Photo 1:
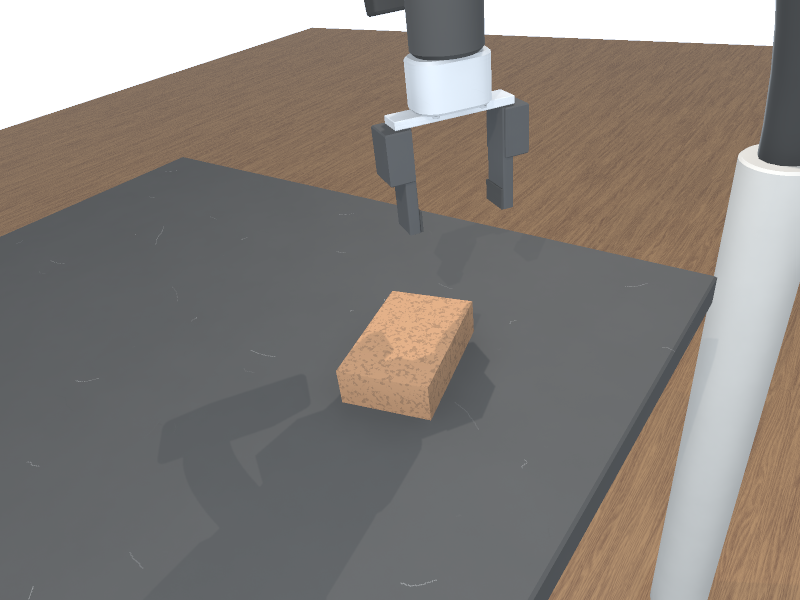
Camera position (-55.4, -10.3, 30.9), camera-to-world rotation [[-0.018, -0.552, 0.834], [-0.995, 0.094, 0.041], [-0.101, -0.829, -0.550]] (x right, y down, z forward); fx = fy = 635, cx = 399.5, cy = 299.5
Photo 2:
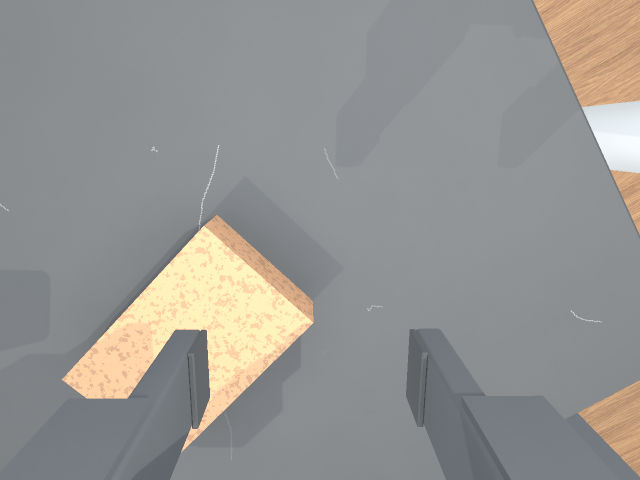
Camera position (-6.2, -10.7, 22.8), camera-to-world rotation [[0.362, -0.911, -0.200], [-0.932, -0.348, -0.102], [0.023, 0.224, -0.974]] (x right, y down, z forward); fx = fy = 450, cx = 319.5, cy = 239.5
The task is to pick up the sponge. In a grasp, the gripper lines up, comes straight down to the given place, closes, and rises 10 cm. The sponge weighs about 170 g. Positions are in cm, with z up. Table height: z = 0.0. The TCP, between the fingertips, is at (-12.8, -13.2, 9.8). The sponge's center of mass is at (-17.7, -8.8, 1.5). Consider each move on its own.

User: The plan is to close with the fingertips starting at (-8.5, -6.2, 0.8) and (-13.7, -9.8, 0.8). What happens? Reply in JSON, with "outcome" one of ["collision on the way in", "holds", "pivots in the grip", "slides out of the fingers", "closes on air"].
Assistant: {"outcome": "collision on the way in"}

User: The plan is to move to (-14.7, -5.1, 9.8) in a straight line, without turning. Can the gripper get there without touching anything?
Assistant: Yes

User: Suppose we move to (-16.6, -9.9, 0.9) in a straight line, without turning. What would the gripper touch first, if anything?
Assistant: The sponge
